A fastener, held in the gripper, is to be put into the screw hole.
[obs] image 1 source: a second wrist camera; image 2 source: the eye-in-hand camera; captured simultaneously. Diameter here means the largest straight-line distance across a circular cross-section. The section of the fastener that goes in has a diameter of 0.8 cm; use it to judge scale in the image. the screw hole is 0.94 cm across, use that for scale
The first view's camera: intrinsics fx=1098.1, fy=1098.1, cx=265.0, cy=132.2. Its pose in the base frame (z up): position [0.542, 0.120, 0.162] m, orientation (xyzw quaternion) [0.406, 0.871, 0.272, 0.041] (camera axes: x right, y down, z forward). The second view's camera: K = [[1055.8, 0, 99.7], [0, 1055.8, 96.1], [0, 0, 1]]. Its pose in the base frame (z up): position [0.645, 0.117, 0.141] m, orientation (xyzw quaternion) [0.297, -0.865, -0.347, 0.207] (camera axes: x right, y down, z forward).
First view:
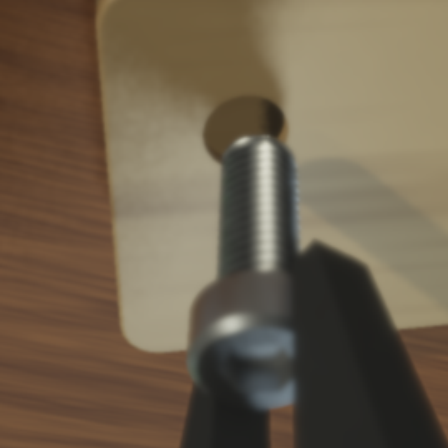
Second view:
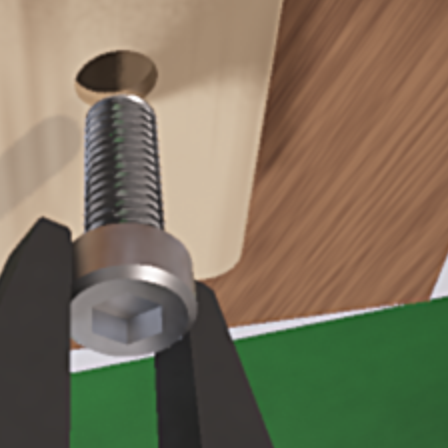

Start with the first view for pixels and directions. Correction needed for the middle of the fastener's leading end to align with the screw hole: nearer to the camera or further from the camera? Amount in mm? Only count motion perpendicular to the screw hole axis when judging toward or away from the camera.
Nearer, 0.5 mm

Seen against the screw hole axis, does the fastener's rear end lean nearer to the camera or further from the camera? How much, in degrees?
Further, 6.3 deg

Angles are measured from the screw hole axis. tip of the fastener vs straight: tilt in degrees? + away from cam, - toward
-6.3°

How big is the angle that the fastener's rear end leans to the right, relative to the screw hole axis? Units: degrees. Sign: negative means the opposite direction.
-9.7

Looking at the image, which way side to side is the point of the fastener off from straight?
Right
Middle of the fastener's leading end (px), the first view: (258, 162)
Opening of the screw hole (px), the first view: (245, 133)
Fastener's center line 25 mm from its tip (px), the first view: (259, 350)
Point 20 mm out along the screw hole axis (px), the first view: (274, 243)
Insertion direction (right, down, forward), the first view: [-0.15, -0.51, 0.85]
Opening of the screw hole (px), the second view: (116, 80)
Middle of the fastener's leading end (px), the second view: (120, 120)
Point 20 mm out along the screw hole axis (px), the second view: (149, 225)
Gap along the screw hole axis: 5.4 mm
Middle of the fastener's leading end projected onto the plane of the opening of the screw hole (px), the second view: (112, 84)
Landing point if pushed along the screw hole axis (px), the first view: (251, 136)
